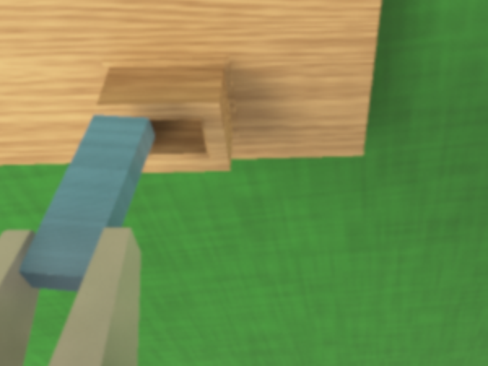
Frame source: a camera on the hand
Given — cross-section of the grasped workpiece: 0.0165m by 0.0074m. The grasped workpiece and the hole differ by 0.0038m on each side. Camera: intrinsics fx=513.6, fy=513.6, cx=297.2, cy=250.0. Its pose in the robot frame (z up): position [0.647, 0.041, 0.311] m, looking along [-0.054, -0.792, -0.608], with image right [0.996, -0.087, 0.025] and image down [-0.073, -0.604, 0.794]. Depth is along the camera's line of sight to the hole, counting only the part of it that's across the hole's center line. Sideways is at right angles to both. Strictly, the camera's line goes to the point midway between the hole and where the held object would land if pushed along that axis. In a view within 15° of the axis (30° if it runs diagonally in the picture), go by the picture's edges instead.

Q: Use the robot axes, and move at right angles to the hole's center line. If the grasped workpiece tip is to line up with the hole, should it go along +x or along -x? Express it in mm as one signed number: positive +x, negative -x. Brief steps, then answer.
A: Move right ≈ 13.5 mm, along [0.89, -0.46, 0.00]
Move farther from the camera ≈ 10.9 mm, along [-0.46, -0.89, 0.00]
x: 13.5 × 0.89 + 10.9 × -0.46 = 7.0 mm
Answer: 7.0
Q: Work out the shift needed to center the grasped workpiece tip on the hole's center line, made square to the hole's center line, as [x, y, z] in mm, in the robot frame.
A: [6.9, -15.9, 0.0]
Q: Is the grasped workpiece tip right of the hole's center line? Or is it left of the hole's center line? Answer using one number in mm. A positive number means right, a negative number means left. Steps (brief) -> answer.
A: Tip at (124, 125), hole at (167, 140)
Gap along the axis ≈ 11.2 mm
Pushed straight in, it lands at (131, 102)
Its miss has a component of 44.0 px left
Scale that way ≈ 3.27 px/mm
Offset = 44.0 / 3.27 = 13.5 mm
Answer: -13.5
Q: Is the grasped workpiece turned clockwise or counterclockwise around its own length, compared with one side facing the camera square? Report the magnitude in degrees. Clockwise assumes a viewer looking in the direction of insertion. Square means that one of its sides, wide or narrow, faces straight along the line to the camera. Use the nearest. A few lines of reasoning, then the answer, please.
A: Across its tip, its midline runs from (98, 123) to (151, 127)
Square to the camera, that would run from (97, 112) to (151, 138)
So it's rolled about 32° counterclockwise
Answer: counterclockwise, 32°
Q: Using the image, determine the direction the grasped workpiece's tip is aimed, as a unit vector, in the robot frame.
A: [0.13, 0.04, -0.99]
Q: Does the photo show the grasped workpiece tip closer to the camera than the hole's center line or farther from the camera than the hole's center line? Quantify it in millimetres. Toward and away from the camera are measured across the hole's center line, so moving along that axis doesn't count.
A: closer, 10.9 mm
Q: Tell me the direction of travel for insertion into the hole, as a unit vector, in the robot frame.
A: [0.00, 0.00, -1.00]
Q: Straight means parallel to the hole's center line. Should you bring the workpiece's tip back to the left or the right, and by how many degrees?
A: The left, 6°
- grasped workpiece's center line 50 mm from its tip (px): (65, 266)
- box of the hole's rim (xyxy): [125, 121, 207, 157]
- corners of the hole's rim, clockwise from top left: (125, 122), (200, 121), (207, 156), (137, 157)
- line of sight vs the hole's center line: 42°
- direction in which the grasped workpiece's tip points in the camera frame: [0.10, -0.82, 0.56]
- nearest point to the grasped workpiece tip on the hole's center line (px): (163, 163)
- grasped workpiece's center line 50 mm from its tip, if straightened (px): (87, 260)
